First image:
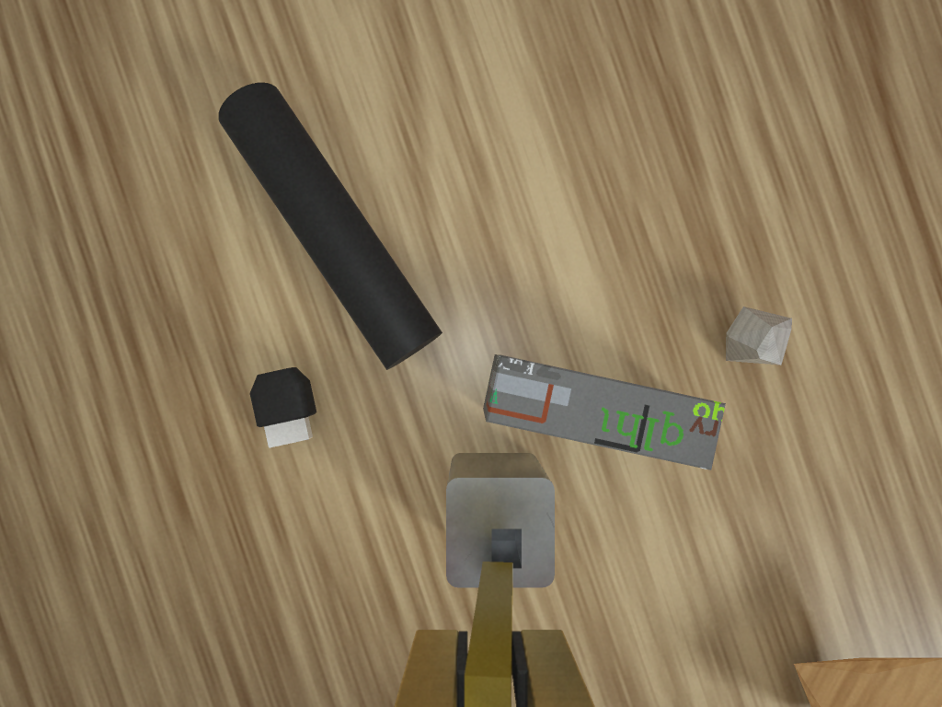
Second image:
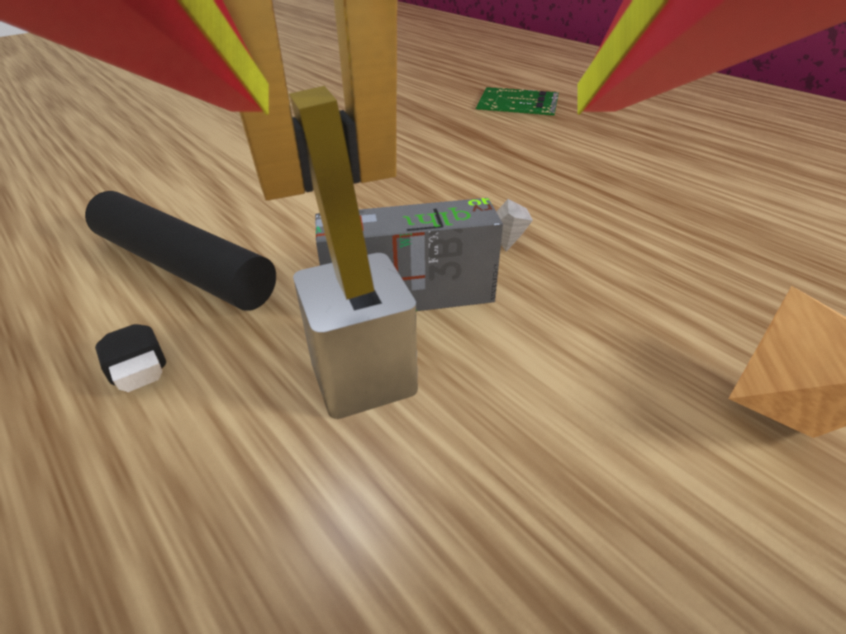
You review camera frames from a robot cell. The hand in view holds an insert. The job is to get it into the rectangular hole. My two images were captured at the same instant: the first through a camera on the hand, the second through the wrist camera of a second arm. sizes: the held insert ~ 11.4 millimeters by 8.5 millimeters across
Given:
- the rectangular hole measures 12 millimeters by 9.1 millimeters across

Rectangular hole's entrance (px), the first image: (506, 548)
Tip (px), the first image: (497, 582)
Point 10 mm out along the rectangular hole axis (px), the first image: (509, 561)
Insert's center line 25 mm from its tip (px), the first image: (494, 626)
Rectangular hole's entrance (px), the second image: (362, 295)
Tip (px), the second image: (355, 284)
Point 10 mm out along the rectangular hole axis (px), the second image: (359, 270)
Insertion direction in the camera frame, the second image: [0.01, 0.76, 0.65]
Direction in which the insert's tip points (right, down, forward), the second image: [0.09, 0.74, 0.67]
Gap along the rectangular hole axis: 9.7 mm
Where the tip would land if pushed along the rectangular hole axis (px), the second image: (358, 309)
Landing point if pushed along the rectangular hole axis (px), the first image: (496, 568)
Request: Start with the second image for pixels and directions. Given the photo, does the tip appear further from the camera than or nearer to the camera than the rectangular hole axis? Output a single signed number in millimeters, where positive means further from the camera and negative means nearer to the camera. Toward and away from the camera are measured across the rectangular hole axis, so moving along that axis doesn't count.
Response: -6.6
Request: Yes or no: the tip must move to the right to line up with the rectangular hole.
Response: Yes
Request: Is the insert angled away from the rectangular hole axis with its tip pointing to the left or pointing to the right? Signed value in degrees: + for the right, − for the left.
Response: 5
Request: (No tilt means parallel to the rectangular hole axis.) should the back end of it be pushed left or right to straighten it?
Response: right
